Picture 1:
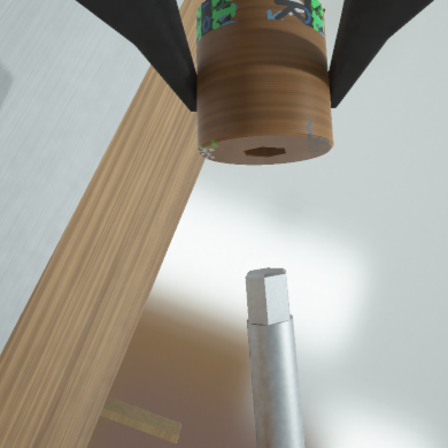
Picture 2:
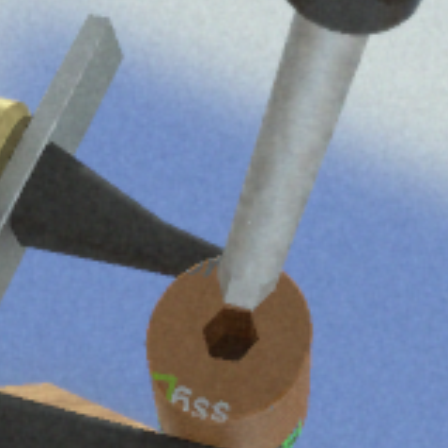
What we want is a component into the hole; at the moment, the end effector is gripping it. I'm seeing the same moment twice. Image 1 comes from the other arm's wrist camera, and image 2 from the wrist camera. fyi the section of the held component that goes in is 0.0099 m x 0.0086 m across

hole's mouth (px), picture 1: (264, 152)
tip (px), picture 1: (265, 270)
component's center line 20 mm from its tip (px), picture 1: (274, 367)
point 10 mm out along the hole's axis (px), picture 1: (266, 197)
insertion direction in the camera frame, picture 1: [-0.04, -0.97, 0.25]
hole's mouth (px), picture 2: (230, 334)
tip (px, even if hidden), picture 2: (245, 282)
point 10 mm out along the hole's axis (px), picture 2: (229, 311)
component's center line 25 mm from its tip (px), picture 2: (269, 211)
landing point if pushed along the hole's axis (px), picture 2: (247, 344)
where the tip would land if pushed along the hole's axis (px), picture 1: (261, 155)
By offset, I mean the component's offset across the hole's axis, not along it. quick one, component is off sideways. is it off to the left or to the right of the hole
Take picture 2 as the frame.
to the right
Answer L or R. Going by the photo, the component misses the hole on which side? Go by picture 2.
R
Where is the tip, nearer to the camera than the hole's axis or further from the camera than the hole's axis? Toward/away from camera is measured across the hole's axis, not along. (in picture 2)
nearer
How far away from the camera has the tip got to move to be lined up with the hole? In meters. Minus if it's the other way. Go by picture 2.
0.0022
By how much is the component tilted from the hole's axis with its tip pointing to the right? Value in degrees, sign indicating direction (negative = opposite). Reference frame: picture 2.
-9
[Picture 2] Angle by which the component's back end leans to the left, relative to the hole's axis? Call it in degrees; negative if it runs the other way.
-9
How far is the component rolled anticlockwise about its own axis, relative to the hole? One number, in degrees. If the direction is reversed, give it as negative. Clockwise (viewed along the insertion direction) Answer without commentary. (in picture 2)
-2
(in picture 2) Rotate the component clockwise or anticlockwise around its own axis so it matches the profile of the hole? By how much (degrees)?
anticlockwise, 2°
